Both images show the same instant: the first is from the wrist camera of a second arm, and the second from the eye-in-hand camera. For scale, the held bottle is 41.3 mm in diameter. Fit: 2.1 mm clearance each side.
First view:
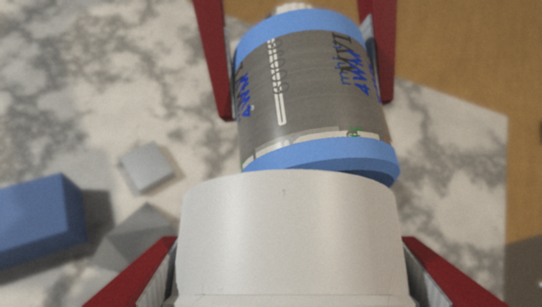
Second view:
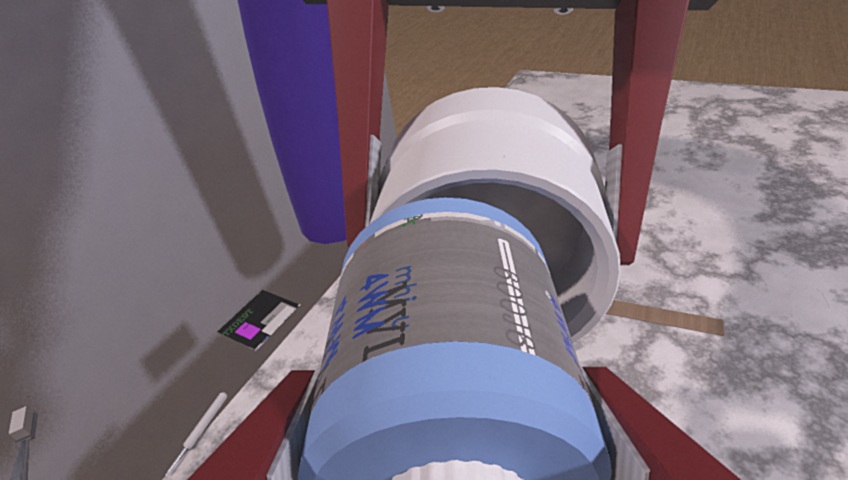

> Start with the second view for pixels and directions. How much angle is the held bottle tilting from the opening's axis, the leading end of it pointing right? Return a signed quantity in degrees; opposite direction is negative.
-7
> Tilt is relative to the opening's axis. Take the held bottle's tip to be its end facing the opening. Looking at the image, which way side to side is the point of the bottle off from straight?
Left
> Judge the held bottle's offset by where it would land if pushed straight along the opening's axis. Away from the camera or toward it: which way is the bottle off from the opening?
toward
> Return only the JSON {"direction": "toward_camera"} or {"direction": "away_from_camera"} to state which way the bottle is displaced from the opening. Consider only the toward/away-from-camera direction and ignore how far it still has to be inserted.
{"direction": "toward_camera"}
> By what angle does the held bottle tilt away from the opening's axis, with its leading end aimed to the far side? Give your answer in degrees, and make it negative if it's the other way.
1
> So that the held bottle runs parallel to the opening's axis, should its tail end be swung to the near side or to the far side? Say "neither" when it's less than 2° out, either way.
neither
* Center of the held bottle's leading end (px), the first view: [321, 195]
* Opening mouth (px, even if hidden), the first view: [287, 205]
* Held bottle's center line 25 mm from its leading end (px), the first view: [306, 113]
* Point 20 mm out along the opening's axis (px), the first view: [286, 138]
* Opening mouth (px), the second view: [486, 282]
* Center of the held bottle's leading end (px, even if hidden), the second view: [443, 280]
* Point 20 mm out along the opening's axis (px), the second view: [484, 355]
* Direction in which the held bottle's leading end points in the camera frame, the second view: [-0.01, -0.58, 0.82]
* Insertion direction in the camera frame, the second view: [0.10, -0.59, 0.80]
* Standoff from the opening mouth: 2.3 mm
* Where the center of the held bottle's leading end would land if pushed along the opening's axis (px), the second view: [444, 273]
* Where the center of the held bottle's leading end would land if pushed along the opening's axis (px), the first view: [321, 203]
